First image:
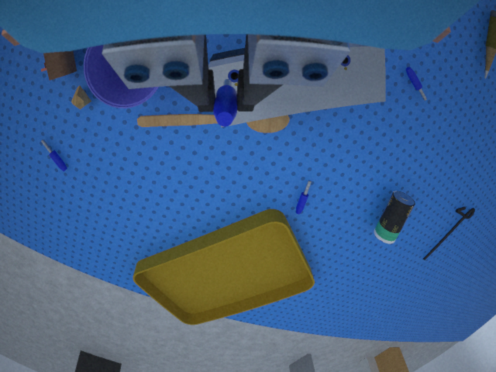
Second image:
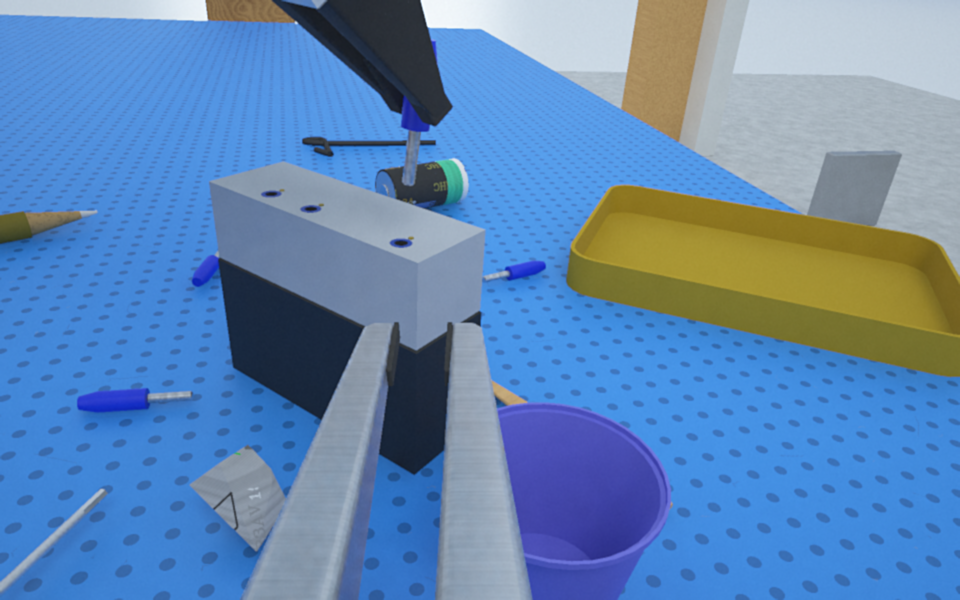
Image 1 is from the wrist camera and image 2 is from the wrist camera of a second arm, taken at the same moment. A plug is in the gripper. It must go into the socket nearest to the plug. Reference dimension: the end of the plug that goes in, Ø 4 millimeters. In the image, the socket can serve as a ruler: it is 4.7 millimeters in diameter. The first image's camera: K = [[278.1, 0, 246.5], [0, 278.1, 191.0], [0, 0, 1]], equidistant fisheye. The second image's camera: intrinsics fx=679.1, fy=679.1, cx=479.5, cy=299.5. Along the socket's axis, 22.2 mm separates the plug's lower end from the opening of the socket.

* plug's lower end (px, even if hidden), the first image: [227, 82]
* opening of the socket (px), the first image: [234, 75]
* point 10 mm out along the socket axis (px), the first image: [235, 78]
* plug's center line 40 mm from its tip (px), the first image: [225, 114]
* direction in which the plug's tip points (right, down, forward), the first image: [-0.04, -0.64, 0.77]
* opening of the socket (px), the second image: [401, 243]
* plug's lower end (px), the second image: [408, 184]
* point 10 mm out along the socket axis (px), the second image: [401, 215]
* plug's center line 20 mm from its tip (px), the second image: [415, 121]
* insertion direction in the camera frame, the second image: [-0.06, 0.87, 0.48]
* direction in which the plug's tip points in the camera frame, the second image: [-0.16, 0.89, 0.42]
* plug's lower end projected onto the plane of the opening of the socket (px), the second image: [407, 247]
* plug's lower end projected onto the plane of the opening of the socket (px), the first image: [227, 75]

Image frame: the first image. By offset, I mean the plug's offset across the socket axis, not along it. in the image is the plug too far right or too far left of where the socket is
too far left

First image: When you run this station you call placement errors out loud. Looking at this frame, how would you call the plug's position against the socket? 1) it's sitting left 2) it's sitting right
1

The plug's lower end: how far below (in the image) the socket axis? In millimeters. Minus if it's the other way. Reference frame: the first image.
-0.5

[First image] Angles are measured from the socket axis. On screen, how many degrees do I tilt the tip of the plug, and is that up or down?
7°, down

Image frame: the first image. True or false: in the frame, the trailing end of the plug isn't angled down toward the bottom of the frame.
False

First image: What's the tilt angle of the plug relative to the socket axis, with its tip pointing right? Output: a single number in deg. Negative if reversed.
2
